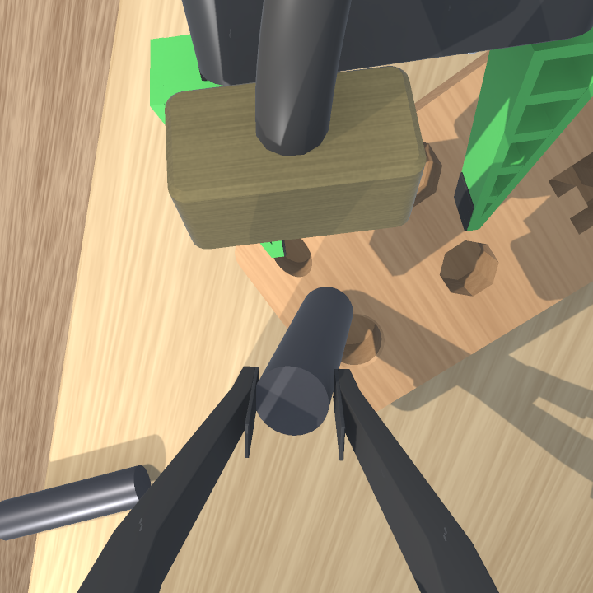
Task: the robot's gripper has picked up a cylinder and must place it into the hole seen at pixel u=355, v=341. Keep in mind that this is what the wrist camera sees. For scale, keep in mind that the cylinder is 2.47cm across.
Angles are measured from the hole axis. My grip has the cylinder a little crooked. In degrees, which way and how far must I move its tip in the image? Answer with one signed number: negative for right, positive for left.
9.0°
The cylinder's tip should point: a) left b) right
a
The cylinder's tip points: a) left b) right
b
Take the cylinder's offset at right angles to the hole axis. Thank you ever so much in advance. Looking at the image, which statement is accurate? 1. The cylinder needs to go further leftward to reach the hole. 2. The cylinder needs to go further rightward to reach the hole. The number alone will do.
2
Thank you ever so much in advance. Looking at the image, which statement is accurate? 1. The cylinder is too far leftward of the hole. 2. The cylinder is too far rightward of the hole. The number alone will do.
1
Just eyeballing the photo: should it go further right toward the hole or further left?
It should go further right.
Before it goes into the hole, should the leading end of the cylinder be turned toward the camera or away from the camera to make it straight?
toward
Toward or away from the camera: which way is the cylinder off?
Toward the camera
